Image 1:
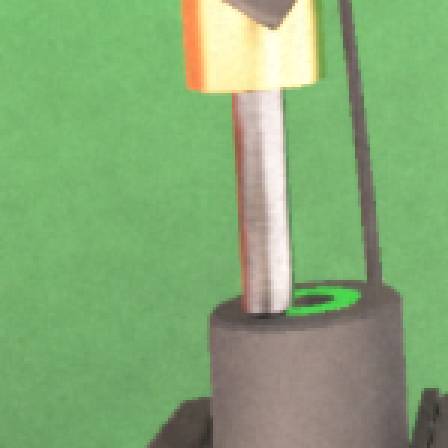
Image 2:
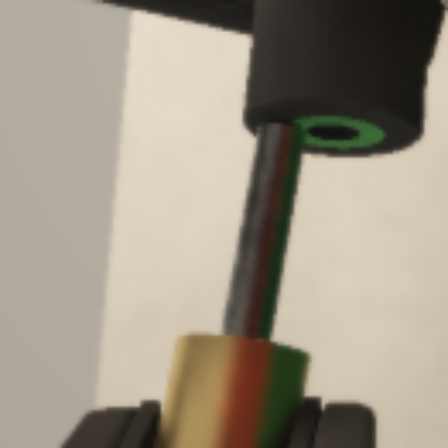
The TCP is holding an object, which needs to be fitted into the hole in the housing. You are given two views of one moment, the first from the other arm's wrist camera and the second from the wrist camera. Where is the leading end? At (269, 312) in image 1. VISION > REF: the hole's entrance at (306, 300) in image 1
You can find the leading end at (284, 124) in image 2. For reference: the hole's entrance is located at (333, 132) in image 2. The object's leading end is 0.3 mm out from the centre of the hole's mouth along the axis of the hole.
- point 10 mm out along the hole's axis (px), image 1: (300, 176)
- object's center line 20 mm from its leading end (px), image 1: (255, 54)
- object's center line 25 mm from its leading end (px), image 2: (226, 443)
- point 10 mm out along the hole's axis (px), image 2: (323, 251)
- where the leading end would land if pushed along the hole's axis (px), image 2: (284, 121)
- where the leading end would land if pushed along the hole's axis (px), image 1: (269, 315)
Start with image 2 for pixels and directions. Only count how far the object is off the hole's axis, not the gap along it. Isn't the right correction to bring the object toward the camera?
No
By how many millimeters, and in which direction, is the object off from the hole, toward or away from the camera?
2.0 mm toward the camera
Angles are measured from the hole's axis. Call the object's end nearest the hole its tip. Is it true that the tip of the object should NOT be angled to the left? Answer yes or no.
no
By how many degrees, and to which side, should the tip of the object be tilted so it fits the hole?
4° to the left
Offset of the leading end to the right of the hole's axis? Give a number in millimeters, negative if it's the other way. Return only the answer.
-4.1
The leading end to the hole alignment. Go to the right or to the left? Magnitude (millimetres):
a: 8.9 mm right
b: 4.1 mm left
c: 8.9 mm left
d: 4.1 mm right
d
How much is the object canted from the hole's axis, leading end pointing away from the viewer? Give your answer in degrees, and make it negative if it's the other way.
-1
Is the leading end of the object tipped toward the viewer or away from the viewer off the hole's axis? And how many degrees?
toward, 1°
